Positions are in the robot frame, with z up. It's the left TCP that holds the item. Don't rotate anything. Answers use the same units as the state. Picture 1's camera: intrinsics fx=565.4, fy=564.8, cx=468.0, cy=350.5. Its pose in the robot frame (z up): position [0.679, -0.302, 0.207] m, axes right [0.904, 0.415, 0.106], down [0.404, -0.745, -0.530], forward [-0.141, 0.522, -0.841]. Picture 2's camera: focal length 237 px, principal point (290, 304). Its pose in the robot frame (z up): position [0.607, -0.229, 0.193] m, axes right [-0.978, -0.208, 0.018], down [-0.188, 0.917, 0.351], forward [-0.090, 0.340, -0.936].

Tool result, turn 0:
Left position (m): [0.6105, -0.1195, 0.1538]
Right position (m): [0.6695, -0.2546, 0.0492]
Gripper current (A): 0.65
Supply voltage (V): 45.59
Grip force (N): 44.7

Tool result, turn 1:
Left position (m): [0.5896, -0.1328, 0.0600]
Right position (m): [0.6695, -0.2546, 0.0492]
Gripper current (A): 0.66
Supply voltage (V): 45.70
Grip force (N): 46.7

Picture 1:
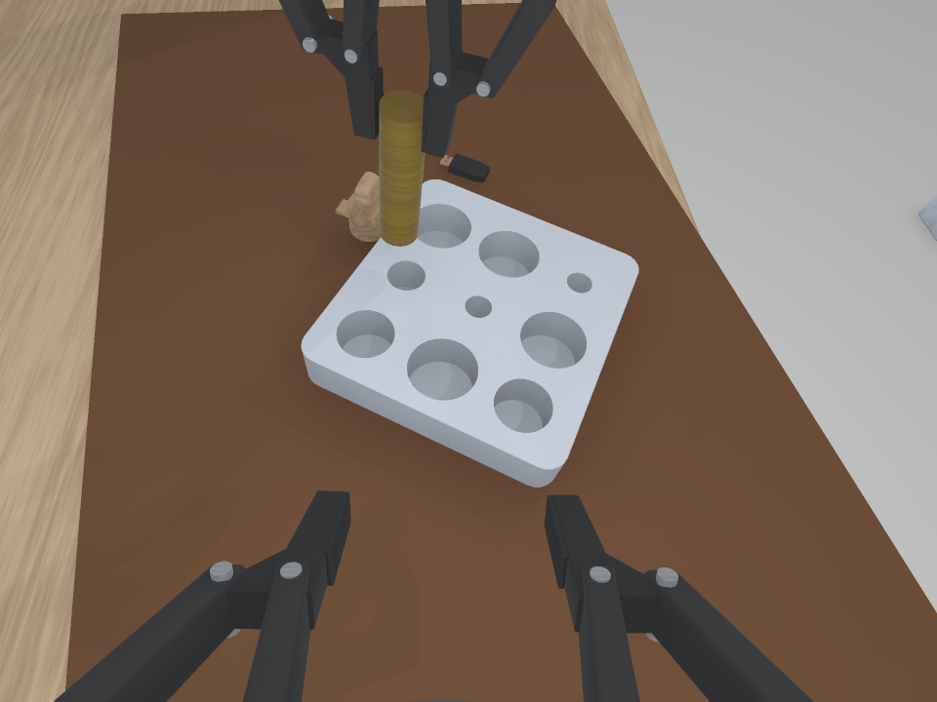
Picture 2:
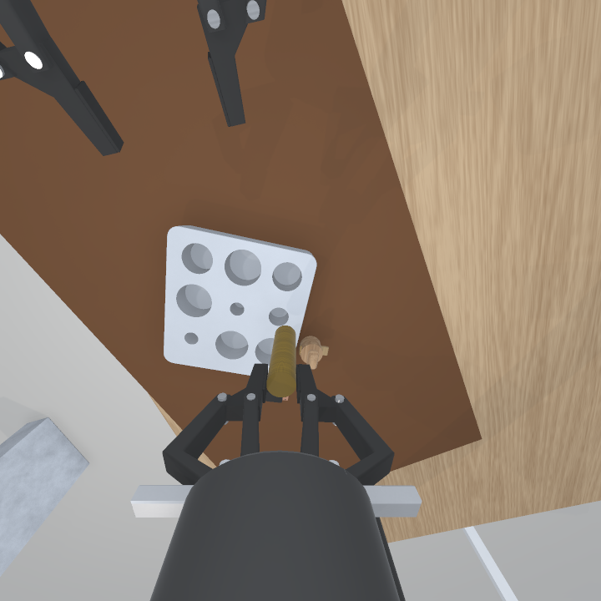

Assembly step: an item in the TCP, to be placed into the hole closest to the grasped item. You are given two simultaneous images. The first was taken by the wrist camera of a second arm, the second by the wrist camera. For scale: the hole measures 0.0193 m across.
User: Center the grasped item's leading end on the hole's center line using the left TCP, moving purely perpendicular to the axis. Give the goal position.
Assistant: [0.5977, -0.1397, 0.0600]
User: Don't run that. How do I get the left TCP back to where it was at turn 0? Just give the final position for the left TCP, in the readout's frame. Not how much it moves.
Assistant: [0.6105, -0.1195, 0.1538]
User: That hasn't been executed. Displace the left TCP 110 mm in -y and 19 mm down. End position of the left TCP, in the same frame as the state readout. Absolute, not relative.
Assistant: [0.5896, -0.2428, 0.0410]
